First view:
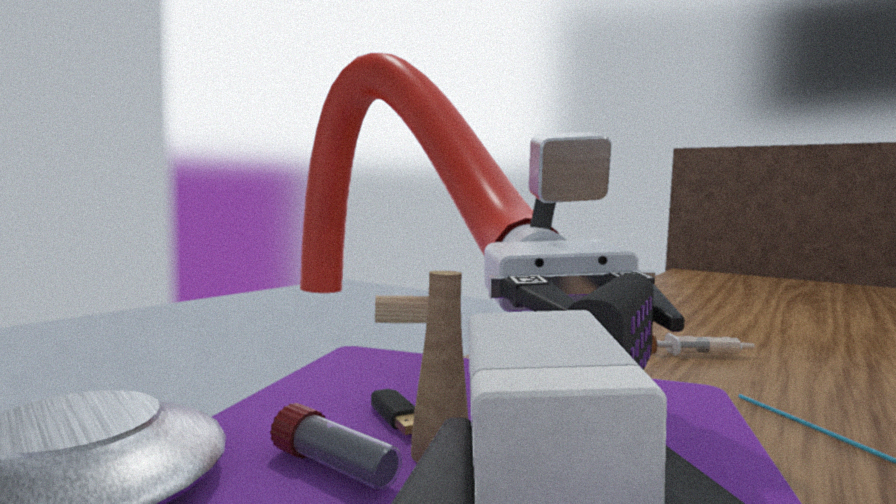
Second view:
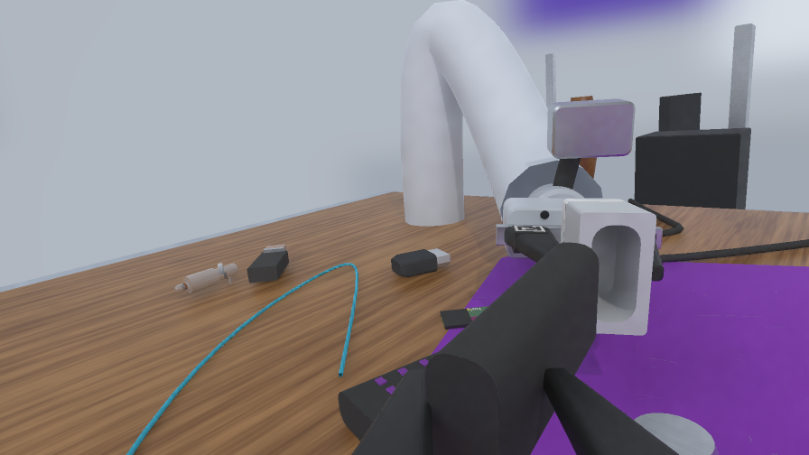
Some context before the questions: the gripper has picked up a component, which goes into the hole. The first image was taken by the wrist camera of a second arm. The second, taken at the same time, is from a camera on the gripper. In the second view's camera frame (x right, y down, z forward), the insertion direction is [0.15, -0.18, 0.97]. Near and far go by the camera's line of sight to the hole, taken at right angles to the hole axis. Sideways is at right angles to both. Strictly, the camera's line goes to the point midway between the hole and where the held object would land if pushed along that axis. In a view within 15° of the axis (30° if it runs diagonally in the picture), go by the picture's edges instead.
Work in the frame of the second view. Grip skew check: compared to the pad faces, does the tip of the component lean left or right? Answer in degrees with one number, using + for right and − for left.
32

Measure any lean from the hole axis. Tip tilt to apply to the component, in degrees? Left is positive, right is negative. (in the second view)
+25°

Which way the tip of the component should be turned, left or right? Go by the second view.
It should be turned to the left.

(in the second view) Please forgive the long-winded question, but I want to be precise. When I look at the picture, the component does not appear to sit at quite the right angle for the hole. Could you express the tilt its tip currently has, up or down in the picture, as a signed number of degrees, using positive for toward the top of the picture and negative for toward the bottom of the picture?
+6°

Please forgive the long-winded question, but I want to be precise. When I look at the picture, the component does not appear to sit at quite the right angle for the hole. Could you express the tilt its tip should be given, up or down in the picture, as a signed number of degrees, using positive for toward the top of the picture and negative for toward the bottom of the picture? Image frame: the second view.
-6°

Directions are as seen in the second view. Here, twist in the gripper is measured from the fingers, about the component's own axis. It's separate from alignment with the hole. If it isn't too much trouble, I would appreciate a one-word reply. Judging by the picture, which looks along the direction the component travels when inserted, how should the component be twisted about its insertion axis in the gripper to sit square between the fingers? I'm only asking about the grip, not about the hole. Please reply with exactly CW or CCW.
CW

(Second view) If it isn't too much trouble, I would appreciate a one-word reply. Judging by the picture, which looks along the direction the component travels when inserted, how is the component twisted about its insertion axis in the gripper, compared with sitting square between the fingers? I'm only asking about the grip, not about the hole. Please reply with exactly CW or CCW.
CCW

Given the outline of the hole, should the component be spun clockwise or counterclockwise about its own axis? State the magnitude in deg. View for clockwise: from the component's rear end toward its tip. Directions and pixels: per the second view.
clockwise, 1°

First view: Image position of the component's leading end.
[592, 366]

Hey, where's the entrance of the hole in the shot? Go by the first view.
[531, 416]

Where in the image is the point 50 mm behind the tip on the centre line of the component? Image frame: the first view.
[619, 333]

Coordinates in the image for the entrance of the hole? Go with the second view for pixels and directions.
[614, 274]

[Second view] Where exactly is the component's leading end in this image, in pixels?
[572, 295]

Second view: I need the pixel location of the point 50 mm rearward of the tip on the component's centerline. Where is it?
[518, 365]

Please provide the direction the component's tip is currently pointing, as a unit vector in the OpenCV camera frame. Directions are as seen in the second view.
[0.56, -0.25, 0.79]

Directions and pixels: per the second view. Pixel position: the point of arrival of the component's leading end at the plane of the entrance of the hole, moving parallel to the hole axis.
[558, 272]

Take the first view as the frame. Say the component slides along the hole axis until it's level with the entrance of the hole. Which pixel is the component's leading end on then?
[623, 412]

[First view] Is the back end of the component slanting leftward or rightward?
It slants rightward.

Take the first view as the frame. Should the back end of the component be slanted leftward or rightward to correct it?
It should be slanted leftward.
